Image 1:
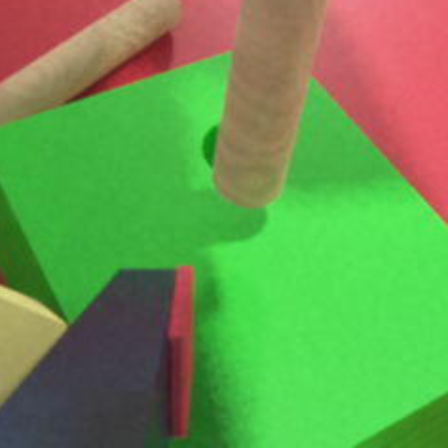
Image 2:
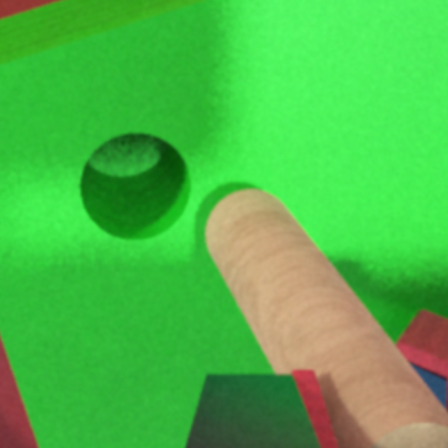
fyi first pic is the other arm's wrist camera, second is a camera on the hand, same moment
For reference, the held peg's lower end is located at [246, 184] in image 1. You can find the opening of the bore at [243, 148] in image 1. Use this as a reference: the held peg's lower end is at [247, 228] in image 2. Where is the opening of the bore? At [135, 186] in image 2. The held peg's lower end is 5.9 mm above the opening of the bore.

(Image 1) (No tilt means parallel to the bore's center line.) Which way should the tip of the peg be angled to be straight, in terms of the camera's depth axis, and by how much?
Toward the camera, 2.5°
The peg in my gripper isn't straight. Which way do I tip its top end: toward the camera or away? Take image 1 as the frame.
Away from the camera.
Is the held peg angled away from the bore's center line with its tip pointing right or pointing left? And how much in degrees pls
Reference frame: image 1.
left, 2.7°
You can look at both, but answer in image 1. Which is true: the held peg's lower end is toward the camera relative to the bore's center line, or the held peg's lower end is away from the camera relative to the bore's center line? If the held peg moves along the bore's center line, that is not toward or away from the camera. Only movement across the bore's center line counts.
toward
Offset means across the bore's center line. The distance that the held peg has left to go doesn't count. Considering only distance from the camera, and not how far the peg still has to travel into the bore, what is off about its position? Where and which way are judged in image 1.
It is too close to the camera
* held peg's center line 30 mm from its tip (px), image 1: [281, 13]
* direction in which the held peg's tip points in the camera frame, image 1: [-0.12, 0.76, 0.64]
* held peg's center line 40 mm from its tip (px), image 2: [350, 385]
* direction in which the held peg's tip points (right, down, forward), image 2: [-0.11, -0.12, 0.99]
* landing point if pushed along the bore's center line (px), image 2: [239, 210]
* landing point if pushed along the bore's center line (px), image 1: [242, 214]
